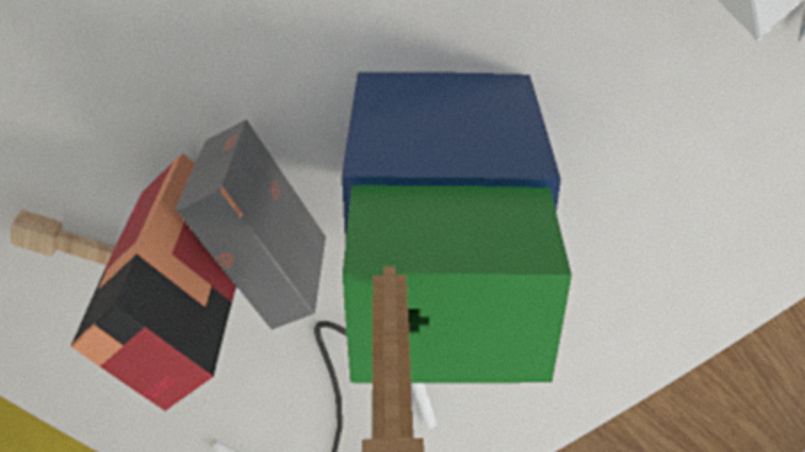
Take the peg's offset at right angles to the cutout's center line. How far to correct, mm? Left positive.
-6 mm

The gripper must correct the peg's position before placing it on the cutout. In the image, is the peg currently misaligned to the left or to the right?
To the left

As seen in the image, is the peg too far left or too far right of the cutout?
Too far left

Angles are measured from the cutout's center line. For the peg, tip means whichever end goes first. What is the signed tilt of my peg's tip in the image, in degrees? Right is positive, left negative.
-2°

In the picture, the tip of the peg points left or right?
left

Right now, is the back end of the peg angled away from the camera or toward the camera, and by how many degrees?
Toward the camera, 5 degrees

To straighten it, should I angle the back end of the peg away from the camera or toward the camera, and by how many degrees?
Away from the camera, 5 degrees

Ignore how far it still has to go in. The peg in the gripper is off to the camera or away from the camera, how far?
To the camera, 15 mm.
